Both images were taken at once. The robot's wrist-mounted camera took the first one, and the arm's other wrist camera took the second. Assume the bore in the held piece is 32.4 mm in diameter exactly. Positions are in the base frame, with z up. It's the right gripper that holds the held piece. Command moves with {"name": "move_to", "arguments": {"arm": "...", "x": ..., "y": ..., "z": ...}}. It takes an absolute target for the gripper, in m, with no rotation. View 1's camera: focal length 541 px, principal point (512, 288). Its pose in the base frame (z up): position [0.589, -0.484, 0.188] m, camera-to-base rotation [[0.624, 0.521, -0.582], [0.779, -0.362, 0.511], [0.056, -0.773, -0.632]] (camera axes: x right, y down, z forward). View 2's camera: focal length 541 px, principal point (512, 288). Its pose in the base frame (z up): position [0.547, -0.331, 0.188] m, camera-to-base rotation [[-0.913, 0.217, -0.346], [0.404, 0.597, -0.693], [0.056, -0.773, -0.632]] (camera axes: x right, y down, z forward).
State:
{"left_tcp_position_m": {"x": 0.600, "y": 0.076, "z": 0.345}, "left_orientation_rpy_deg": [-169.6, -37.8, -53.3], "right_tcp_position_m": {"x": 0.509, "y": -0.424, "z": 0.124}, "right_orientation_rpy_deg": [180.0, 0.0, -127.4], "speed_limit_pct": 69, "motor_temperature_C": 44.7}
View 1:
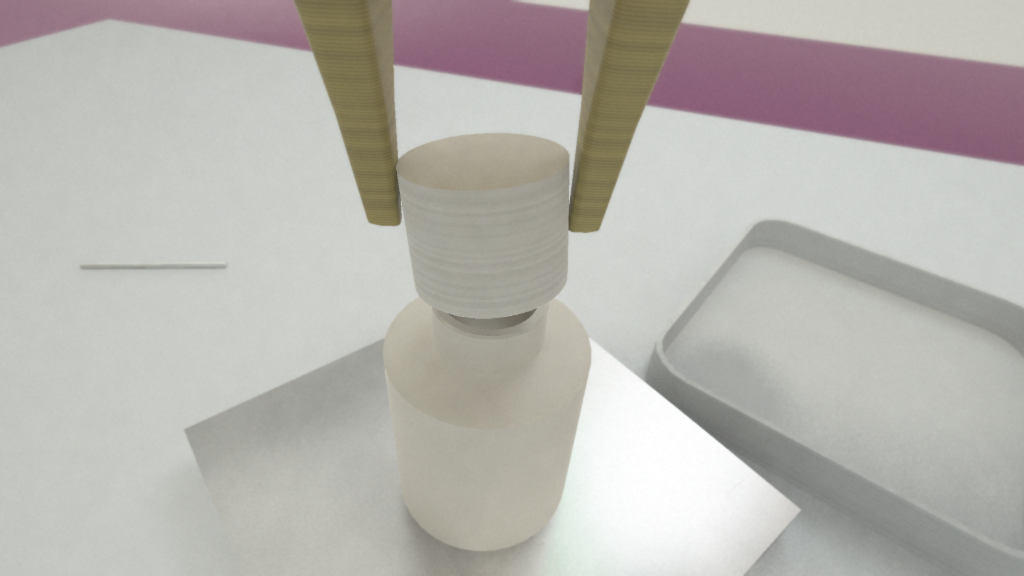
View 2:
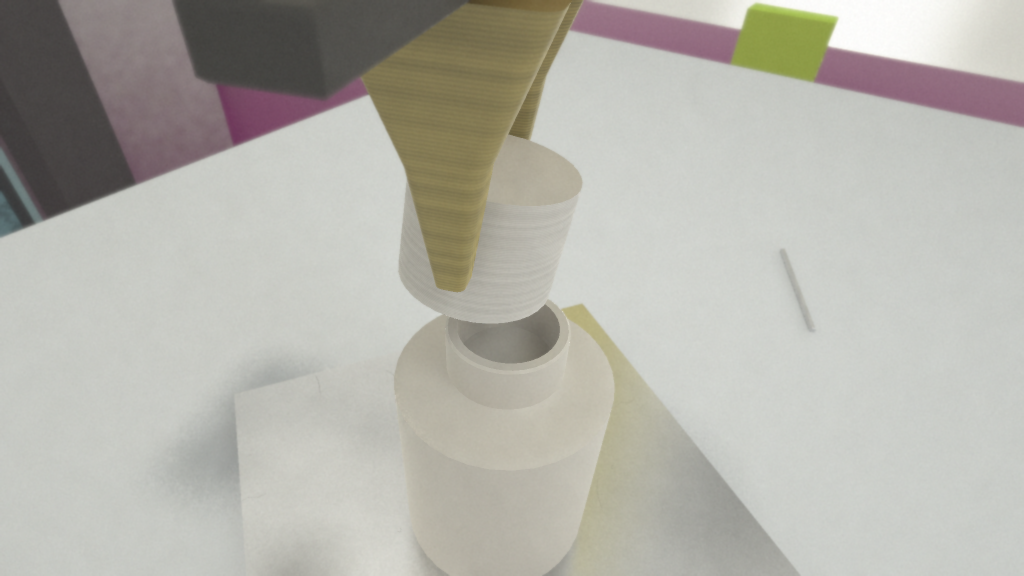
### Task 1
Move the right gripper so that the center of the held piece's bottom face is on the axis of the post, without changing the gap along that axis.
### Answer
{"name": "move_to", "arguments": {"arm": "right", "x": 0.502, "y": -0.419, "z": 0.124}}
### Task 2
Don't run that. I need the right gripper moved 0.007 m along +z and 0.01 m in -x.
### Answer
{"name": "move_to", "arguments": {"arm": "right", "x": 0.499, "y": -0.424, "z": 0.131}}
